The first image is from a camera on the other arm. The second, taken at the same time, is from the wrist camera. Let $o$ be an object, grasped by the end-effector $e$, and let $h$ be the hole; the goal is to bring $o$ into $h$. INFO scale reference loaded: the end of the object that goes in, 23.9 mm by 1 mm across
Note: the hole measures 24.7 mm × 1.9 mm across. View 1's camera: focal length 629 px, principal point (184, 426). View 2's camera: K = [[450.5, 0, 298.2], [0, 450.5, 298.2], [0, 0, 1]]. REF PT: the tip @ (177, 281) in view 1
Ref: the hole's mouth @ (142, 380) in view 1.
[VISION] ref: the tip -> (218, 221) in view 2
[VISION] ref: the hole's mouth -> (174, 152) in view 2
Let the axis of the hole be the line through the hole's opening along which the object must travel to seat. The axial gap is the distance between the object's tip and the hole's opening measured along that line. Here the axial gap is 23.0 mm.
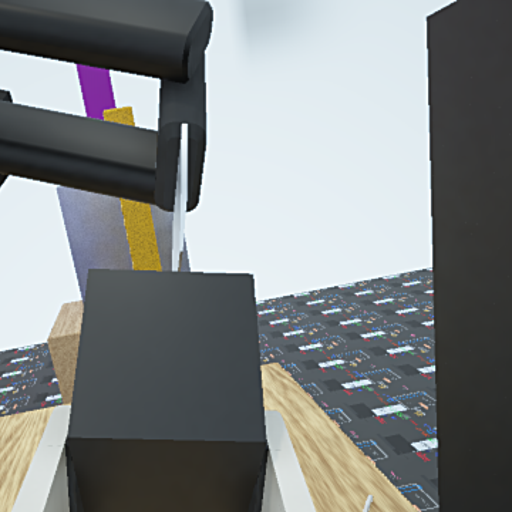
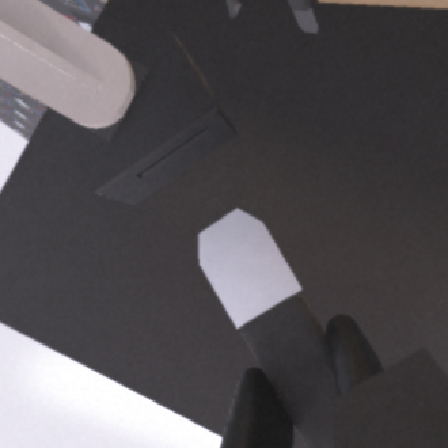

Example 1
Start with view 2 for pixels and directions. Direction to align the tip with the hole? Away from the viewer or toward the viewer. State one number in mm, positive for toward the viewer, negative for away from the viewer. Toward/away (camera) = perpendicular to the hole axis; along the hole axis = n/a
6

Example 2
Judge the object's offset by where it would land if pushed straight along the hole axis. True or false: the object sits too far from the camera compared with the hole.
True

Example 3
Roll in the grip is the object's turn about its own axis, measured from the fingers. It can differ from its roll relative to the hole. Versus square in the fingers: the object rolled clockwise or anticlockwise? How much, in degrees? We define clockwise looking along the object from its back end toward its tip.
Anticlockwise, 3°

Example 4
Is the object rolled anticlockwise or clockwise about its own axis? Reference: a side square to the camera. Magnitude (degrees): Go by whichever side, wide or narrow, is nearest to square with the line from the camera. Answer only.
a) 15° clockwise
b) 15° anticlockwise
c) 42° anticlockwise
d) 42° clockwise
b
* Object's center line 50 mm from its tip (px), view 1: (180, 125)
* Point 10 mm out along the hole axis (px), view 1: (145, 335)
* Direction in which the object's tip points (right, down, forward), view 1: [0.00, 0.84, -0.54]
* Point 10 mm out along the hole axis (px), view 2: (191, 181)
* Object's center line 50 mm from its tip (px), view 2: (300, 361)
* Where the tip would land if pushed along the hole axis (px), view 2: (180, 159)
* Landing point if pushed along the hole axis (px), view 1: (176, 379)
